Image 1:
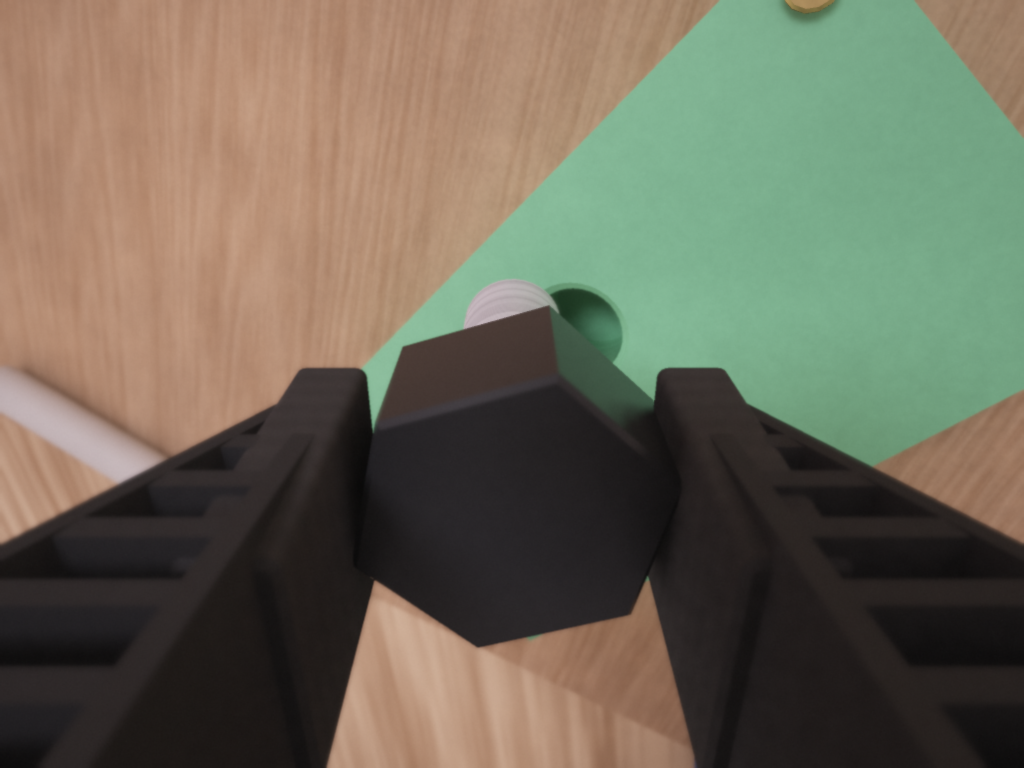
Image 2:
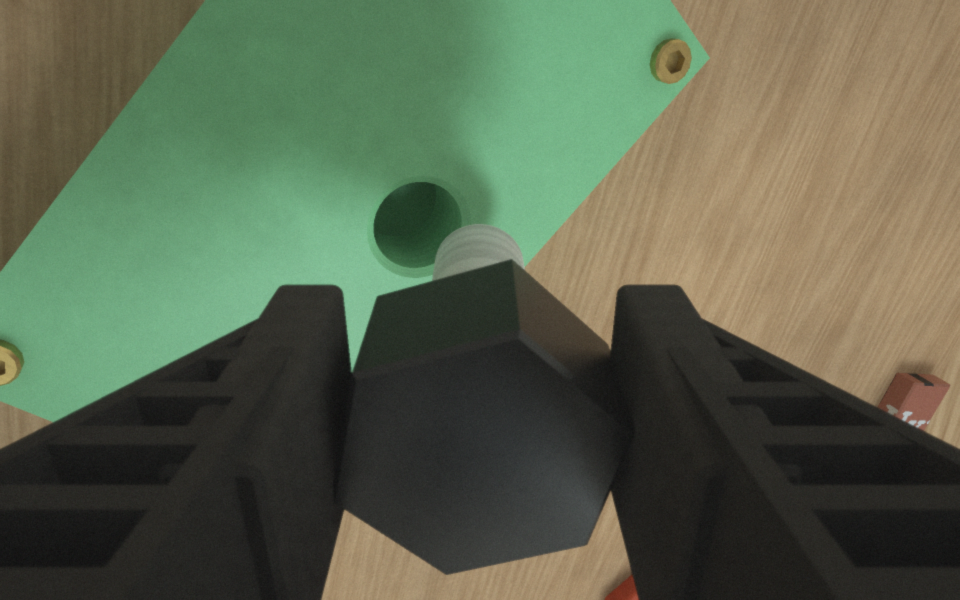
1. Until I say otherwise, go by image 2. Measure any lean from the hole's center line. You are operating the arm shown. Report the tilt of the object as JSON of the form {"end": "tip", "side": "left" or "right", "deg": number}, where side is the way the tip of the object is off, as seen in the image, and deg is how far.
{"end": "tip", "side": "right", "deg": 19}
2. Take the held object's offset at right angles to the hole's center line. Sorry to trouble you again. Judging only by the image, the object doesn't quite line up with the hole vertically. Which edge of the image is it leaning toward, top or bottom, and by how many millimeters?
Bottom, 3.8 mm
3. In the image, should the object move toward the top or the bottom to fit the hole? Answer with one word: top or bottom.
top
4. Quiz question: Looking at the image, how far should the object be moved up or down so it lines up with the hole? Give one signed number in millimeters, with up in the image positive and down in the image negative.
+3.8 mm
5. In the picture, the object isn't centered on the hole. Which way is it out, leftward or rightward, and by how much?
Rightward, 6.7 mm
